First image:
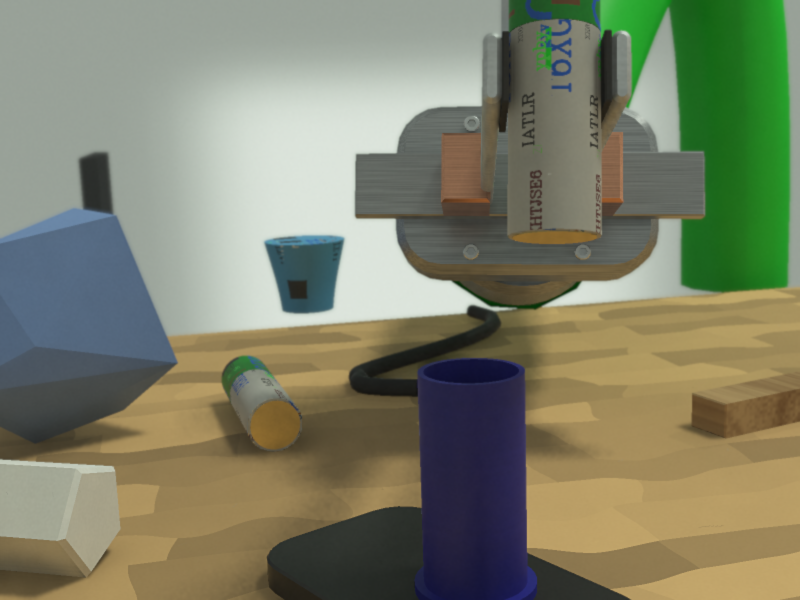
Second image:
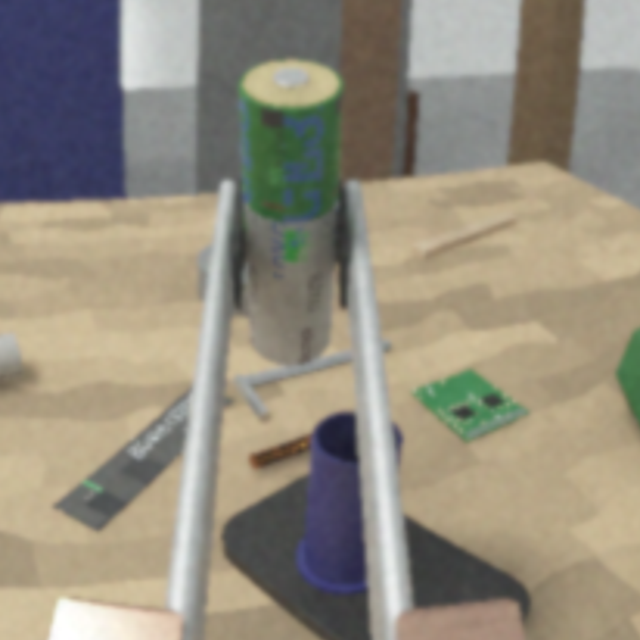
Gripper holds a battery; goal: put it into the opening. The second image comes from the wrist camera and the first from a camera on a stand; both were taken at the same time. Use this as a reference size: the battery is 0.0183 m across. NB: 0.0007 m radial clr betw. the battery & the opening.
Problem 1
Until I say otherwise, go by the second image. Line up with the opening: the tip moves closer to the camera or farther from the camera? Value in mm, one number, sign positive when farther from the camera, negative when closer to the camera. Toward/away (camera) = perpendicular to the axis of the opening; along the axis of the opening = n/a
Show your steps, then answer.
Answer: The second image: tip at [290, 336], opening at [357, 437]
The first image: tip at [554, 238], opening at [471, 370]
Let g be the gap along the axis, d the offset away from the second image's camera, and s the offset to the right in the second image
s ≈ -17.1 mm
In the second image it looks 21.5 mm out along the axis: 0.77 g + 0.64 d + 0.04 s = 21.5
In the first image it looks 25.7 mm out along the axis: 0.97 g - 0.25 d + 0.02 s = 25.7
Solving: g = 27.3 mm, d = 1.8 mm
=> -1.8
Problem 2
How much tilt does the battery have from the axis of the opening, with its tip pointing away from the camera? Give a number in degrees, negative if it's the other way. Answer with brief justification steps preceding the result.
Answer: If it were straight, the battery would be seen about 58° from end-on
It's seen about 42° from end-on
Its tail end leans 58 - 42 = 16° closer to the camera, so its tip points farther from the camera
=> 16
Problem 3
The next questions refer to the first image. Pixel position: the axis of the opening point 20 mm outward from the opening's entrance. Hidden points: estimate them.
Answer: [468, 274]
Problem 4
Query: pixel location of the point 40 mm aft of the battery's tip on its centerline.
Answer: [554, 39]
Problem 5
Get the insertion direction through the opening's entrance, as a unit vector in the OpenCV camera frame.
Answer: [0.03, 0.98, 0.18]
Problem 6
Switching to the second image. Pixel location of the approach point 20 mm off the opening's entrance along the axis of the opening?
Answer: [364, 371]
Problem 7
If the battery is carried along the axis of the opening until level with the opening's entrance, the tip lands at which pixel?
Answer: [287, 428]
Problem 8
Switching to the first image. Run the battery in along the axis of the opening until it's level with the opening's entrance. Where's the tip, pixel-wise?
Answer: [555, 373]
